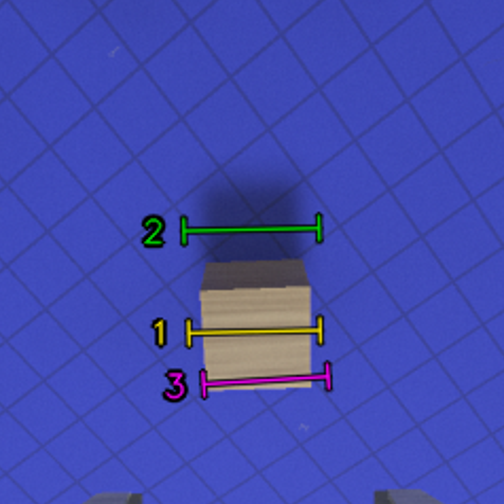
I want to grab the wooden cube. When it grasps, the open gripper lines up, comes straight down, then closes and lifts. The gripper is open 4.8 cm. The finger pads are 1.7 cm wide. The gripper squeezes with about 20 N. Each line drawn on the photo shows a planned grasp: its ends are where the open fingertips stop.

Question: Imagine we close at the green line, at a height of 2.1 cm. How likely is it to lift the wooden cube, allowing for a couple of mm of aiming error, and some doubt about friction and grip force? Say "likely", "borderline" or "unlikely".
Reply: unlikely
